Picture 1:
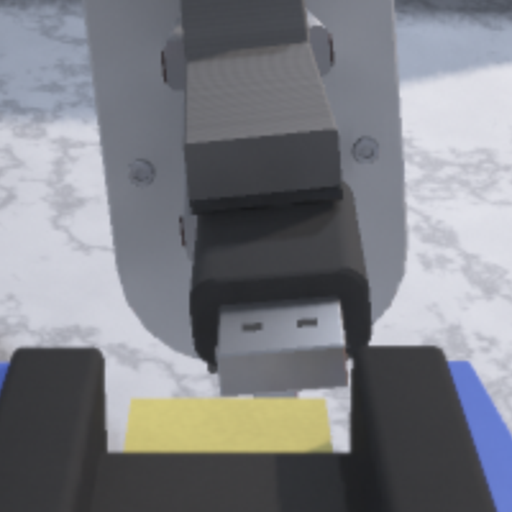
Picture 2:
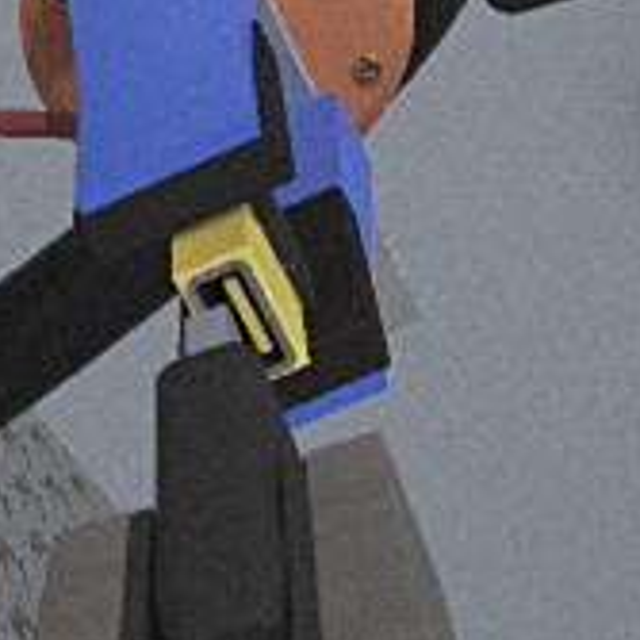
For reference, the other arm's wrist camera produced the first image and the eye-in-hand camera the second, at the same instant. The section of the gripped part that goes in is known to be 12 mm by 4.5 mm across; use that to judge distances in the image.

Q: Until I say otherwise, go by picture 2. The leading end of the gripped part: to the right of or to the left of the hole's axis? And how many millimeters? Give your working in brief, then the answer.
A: Tip at (226, 361), hole at (241, 323)
Gap along the axis ≈ 14.7 mm
Pushed straight in, it lands at (222, 285)
Its miss has a component of 16.7 px to the left
Scale that way ≈ 9.38 px/mm
Offset = 16.7 / 9.38 = 1.8 mm
Answer: 1.8 mm left

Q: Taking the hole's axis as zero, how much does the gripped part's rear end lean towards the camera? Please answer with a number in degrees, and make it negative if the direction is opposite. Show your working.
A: Tip at (226, 361)
30 mm back along its center line: (245, 562)
If it were straight, that would be at (235, 573)
The difference has a component of 9.8 px nearer to the camera
At about 10.65 px/mm, that's 9.8 / 10.65 = 0.9 mm
Its rear end leans asin(0.9 / 30) = 2° that way, so its tip points further from the camera
Answer: 2

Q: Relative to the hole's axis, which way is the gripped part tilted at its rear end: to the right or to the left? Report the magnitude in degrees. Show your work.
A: Tip at (226, 361)
30 mm back along its center line: (245, 562)
If it were straight, that would be at (235, 573)
The difference has a component of 9.8 px to the right
At about 12.87 px/mm, that's 9.8 / 12.87 = 0.8 mm
Its rear end leans asin(0.8 / 30) = 2° that way, so its tip points to the left
Answer: 2 degrees right

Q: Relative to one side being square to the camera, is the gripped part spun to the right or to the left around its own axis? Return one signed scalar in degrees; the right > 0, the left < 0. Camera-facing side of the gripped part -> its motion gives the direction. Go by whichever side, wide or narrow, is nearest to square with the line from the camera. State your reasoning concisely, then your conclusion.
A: Across its tip, its midline runs from (204, 369) to (247, 353)
Square to the camera, that would run from (202, 364) to (249, 359)
So it's rolled about 15° to the left
Answer: -15

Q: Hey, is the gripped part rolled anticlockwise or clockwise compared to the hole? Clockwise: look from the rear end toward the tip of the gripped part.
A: Clockwise

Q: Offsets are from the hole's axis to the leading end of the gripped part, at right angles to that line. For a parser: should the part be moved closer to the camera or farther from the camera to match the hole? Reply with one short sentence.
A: It should be moved farther from the camera.

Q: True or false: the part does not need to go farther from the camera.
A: False
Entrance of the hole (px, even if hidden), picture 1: (228, 443)
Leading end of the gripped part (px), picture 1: (282, 371)
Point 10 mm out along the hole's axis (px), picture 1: (228, 394)
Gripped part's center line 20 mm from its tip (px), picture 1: (279, 289)
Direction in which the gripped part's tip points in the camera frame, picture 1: [-0.03, 0.40, -0.91]
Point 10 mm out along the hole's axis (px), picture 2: (244, 375)
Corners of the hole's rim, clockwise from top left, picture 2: (193, 286), (238, 266), (288, 360), (244, 379)
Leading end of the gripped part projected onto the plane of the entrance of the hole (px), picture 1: (288, 441)

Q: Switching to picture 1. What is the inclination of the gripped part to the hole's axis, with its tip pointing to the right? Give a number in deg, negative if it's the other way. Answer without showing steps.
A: -1
